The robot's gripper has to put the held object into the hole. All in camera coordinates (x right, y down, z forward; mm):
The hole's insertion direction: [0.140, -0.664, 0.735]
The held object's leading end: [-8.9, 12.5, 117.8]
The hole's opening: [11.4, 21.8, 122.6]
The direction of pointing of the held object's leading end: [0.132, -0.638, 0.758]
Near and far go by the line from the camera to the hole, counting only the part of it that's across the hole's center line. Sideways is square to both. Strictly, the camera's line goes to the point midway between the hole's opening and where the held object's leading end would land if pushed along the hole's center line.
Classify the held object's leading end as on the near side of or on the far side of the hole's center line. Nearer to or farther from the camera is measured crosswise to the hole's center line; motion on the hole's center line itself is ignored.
near side

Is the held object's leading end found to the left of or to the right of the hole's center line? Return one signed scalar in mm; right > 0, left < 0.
-21

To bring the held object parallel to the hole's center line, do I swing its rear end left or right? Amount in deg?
0 degrees

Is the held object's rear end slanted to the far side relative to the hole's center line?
no
